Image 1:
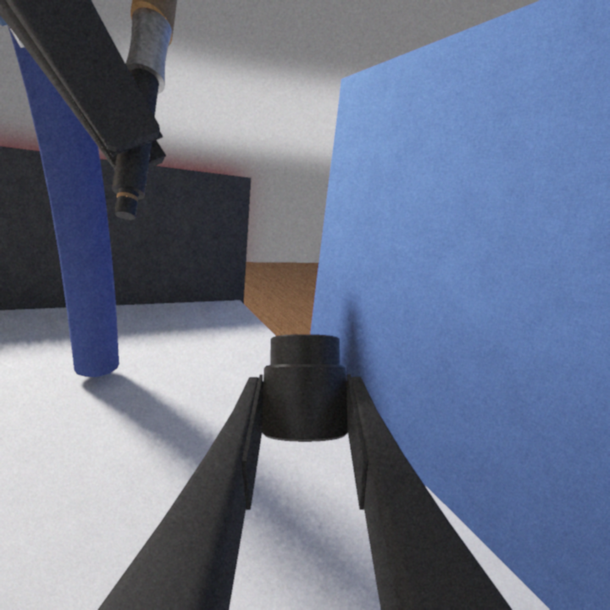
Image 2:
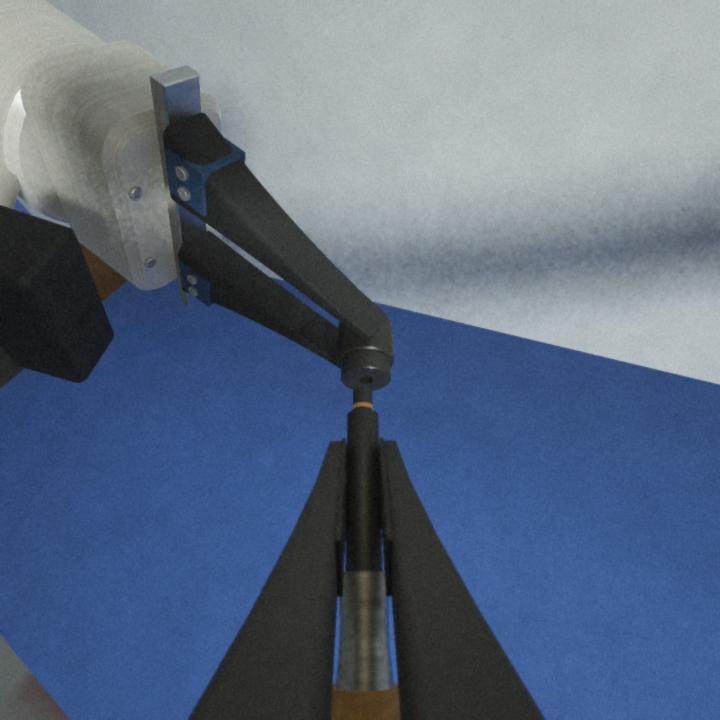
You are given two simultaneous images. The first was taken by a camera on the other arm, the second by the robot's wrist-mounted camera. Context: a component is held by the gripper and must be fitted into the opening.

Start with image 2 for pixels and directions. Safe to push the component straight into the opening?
Not yet. Move the component 1.0 mm to the right and 44.9 mm further from the camera. Then push it straight in.
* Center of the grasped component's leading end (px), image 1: (125, 215)
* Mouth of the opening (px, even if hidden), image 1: (304, 337)
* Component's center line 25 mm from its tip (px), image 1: (138, 123)
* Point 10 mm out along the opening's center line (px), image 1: (304, 300)
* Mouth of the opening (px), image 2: (365, 380)
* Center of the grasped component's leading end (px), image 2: (362, 390)
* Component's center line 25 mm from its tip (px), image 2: (363, 501)
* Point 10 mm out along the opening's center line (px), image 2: (366, 405)
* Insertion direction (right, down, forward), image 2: [-0.01, -0.85, 0.53]
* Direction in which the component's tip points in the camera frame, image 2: [0.00, -0.87, 0.50]
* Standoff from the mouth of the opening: 27.7 mm
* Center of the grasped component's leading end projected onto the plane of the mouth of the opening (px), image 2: (361, 299)
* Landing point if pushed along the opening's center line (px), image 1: (112, 331)

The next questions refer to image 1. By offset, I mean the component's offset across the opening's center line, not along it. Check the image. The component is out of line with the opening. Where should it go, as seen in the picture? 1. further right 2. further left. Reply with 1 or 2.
1

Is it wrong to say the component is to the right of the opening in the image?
Yes

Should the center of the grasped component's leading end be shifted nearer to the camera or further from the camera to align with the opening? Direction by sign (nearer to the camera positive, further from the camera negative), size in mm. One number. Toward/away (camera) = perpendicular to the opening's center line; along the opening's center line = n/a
-2.7

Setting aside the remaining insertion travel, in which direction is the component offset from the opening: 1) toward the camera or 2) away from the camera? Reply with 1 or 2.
1
